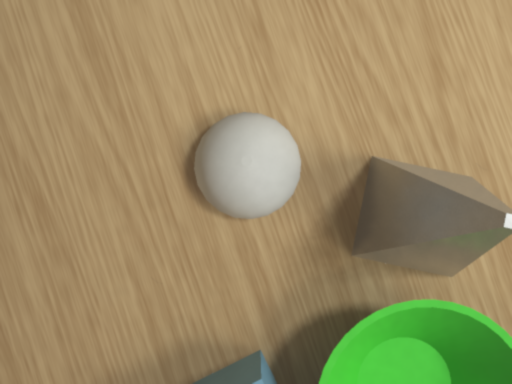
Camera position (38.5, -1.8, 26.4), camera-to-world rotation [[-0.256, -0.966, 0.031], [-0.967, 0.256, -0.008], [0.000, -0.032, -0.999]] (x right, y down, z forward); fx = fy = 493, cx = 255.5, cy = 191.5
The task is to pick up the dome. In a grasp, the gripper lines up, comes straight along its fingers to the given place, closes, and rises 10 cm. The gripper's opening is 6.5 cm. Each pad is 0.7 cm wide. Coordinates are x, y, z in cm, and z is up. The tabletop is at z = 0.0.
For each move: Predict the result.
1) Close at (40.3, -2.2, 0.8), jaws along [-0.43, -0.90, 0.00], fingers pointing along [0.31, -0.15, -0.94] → It's held firmly, and lifts cleanly.
